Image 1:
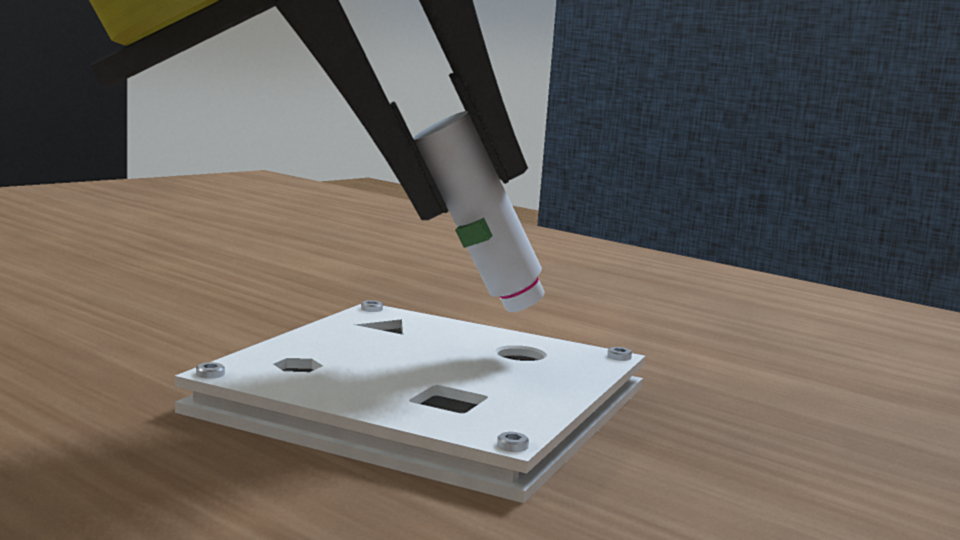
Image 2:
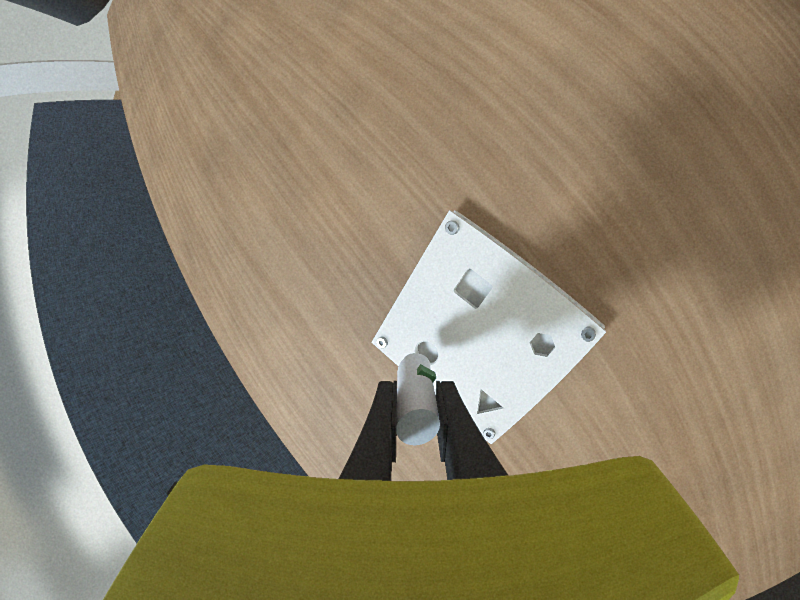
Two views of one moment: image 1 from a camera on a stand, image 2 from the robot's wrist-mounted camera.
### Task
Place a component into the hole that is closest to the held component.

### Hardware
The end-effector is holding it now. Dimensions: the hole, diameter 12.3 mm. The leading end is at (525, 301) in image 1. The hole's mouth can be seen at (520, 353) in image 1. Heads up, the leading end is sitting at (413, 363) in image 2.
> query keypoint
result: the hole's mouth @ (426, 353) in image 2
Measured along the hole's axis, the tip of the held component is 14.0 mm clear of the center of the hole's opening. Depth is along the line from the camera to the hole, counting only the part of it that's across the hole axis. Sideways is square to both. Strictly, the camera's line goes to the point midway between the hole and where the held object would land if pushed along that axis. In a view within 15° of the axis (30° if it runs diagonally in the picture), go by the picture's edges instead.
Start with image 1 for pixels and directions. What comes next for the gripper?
Swing the component's back end 29° right and 6° away from the camera, pivoting on its leading end. Move the component 0.5 mm away from the camera. Then slide it straight in.
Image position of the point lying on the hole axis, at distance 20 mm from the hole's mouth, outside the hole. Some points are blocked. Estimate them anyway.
(527, 278)
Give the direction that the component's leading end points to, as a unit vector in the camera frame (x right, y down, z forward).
[0.43, 0.87, 0.26]
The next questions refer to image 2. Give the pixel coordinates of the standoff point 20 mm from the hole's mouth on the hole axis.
(407, 369)
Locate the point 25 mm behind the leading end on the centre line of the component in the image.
(415, 390)
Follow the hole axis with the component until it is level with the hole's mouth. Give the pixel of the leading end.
(426, 352)
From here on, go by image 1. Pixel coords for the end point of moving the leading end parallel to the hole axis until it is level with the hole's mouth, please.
(521, 353)
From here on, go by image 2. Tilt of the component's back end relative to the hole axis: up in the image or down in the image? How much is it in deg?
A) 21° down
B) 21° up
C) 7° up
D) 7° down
A
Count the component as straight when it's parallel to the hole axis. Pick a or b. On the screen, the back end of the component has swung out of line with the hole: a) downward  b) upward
a
